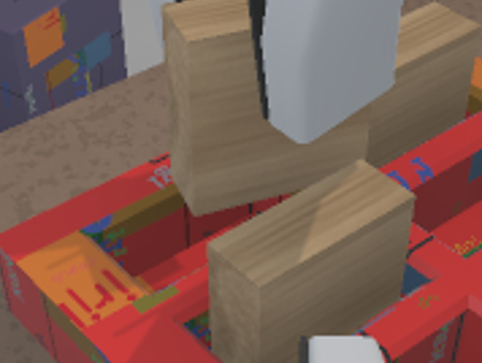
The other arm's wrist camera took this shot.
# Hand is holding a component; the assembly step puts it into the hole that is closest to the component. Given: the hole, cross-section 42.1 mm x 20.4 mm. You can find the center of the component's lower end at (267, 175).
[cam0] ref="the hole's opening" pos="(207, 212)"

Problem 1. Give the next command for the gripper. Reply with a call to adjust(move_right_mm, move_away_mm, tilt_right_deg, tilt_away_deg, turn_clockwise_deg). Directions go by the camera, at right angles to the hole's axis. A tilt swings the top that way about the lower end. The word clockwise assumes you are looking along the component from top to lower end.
adjust(-11.8, -2.8, 0, -2, -18)

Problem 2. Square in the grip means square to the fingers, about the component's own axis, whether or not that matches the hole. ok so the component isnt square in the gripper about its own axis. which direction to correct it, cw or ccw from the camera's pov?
ccw

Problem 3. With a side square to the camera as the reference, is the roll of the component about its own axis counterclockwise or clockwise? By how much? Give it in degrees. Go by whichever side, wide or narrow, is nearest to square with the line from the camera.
24 deg counterclockwise

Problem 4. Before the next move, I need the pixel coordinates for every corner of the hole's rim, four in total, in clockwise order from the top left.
(89, 231), (256, 146), (321, 194), (151, 289)

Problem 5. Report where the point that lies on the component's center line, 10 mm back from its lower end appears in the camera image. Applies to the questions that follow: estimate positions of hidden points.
(268, 132)

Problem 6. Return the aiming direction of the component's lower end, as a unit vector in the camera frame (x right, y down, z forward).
[0.00, 0.74, 0.68]

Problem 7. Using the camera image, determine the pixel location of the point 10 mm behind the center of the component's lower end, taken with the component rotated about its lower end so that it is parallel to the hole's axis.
(268, 133)

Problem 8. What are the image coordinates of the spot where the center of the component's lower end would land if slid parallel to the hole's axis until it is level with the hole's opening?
(267, 202)
